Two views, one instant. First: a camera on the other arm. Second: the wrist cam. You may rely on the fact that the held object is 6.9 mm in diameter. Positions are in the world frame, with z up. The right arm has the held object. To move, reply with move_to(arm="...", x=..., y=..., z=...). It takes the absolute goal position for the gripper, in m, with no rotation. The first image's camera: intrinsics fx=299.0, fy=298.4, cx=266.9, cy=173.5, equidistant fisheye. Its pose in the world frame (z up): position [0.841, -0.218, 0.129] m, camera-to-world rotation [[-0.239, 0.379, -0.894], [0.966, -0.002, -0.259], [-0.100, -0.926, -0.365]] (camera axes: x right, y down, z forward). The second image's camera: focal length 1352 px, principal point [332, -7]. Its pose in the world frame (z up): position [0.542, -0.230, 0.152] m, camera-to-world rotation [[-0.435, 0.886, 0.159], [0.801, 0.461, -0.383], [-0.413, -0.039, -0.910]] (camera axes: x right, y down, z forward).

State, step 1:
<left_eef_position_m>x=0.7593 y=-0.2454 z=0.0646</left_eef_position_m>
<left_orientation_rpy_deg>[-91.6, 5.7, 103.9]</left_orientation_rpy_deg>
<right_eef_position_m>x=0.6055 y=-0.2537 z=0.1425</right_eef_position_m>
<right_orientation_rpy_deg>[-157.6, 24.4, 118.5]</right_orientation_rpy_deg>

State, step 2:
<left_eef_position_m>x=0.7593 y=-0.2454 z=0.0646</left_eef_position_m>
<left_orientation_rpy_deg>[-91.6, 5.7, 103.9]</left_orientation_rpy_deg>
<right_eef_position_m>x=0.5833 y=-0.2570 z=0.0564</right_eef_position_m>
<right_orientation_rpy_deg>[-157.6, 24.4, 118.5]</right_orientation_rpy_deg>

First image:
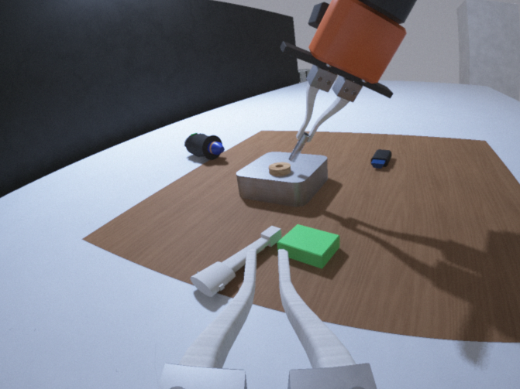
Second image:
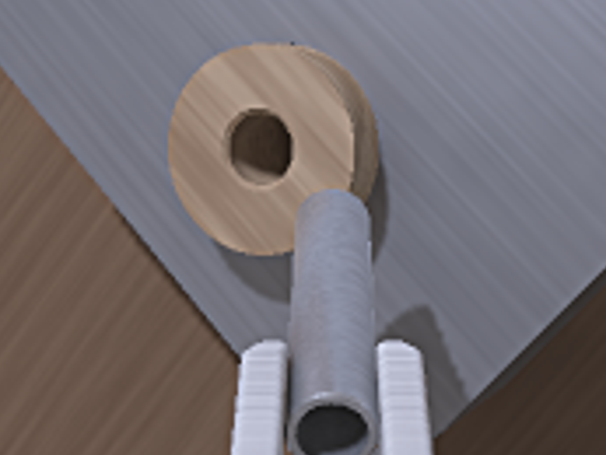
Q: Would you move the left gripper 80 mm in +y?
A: move_to(arm="left", x=0.7593, y=-0.1654, z=0.0646)

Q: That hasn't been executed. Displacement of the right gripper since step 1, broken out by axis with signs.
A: x=-0.0222 y=-0.0033 z=-0.0861

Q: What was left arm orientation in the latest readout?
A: [-91.6, 5.7, 103.9]

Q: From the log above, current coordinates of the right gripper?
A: x=0.5833 y=-0.2570 z=0.0564
